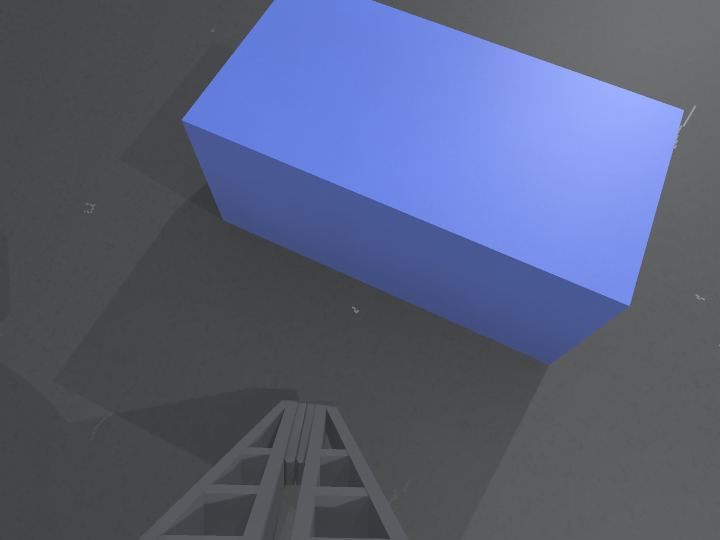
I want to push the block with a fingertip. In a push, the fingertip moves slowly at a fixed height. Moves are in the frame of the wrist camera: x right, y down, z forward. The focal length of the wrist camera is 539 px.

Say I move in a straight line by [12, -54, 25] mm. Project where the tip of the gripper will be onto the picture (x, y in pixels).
[356, 202]

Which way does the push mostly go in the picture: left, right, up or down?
up

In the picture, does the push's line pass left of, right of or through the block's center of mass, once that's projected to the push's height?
Left of it

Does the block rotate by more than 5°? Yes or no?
Yes
